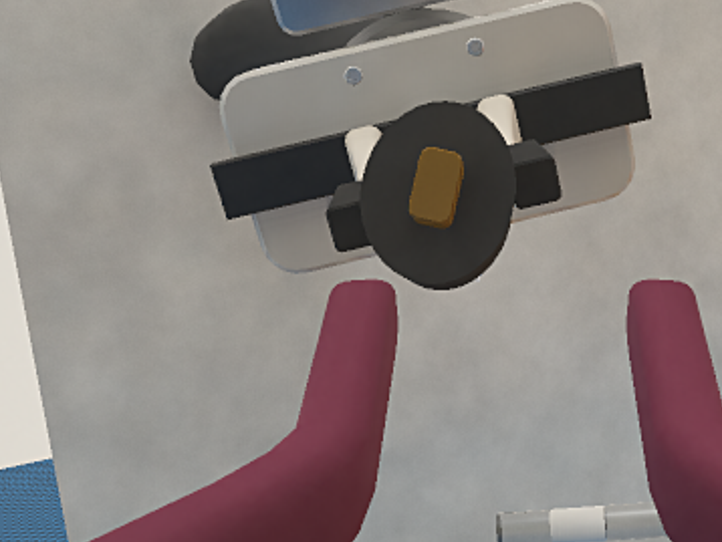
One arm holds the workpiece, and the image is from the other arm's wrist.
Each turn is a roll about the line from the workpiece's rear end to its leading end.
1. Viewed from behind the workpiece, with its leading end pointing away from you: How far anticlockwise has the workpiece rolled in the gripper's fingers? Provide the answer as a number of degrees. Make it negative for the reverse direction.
26.5
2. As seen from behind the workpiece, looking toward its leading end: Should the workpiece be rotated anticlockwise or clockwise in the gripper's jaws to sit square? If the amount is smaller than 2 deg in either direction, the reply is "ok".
Clockwise
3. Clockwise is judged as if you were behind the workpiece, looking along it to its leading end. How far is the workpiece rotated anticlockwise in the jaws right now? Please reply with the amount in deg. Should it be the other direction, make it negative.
26.5
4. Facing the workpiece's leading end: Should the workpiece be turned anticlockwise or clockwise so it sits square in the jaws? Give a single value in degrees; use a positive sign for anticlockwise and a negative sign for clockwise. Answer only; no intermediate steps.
26.5
